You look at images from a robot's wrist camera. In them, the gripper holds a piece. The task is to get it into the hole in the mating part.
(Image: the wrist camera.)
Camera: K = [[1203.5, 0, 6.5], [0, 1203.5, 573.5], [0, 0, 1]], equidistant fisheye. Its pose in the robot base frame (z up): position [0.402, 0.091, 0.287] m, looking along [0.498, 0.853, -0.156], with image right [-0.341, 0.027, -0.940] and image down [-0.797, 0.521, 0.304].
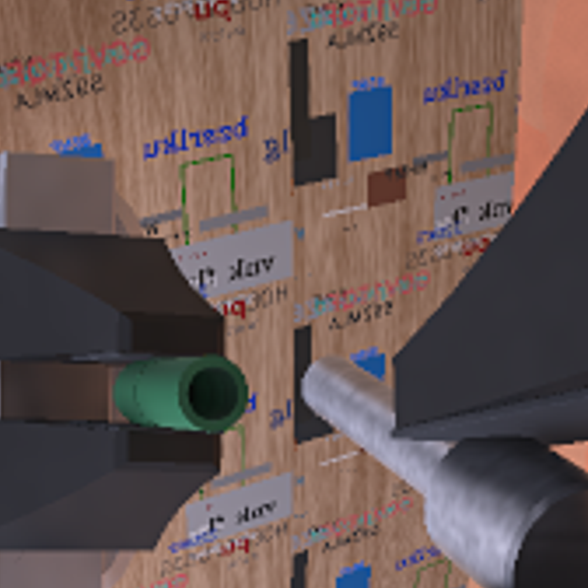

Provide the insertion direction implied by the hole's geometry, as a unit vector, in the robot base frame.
[0.67, 0.74, -0.01]
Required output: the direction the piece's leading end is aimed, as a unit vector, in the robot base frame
[0.82, 0.55, -0.12]
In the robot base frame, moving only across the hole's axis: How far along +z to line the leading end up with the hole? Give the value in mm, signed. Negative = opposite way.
2.4
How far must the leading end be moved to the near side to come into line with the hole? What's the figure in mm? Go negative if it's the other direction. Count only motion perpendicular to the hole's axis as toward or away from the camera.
2.1
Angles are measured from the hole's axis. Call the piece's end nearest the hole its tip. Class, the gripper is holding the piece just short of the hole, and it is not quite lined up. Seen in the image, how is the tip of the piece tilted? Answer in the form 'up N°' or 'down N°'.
up 15°
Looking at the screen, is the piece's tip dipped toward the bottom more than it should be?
No
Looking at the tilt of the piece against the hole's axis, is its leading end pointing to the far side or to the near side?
Far side
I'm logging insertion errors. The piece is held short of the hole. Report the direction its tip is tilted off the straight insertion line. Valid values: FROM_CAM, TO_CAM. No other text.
FROM_CAM
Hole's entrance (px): [213, 393]
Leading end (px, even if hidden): [327, 383]
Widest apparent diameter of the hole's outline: 54 px
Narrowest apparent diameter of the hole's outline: 50 px
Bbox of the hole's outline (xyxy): [188, 366, 238, 420]
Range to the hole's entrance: 15.2 cm
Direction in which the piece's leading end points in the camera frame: [-0.15, -0.41, 0.90]
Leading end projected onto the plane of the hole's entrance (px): [228, 382]
